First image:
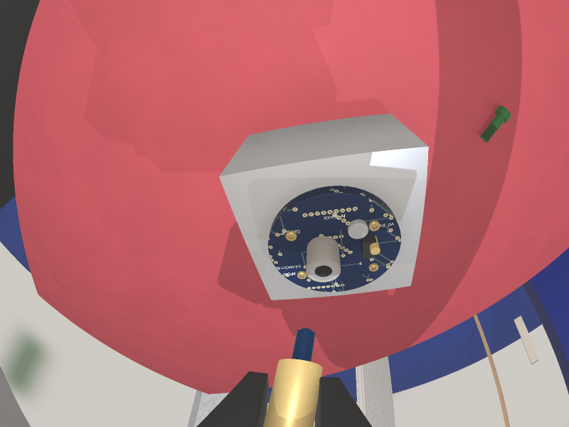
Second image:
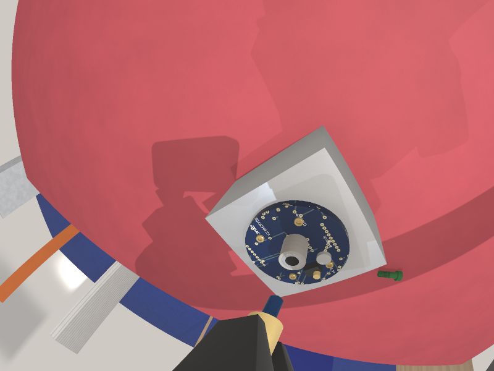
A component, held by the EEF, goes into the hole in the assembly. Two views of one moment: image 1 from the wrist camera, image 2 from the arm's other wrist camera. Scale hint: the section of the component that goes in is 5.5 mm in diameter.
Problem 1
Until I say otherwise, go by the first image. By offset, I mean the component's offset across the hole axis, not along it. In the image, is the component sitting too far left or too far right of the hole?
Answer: Left

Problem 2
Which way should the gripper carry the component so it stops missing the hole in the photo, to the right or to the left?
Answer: It should carry it to the right.

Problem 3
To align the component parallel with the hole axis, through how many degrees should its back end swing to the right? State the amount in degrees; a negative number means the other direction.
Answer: 6.2

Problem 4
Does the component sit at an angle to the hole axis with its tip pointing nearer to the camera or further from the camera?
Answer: Nearer

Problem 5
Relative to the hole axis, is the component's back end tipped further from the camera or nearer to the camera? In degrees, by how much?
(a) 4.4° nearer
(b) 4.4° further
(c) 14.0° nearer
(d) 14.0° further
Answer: b
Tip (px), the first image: (306,330)
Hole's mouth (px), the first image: (323,271)
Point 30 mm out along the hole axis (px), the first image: (324,349)
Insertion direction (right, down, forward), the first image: [0.08, -0.59, 0.80]
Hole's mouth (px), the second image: (292,261)
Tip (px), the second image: (276,298)
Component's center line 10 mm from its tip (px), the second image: (266,320)
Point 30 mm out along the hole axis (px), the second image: (277,319)
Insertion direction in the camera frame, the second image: [0.30, -0.45, 0.84]
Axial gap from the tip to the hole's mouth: 24.2 mm
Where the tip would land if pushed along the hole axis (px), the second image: (288,252)
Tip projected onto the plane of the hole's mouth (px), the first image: (308,270)
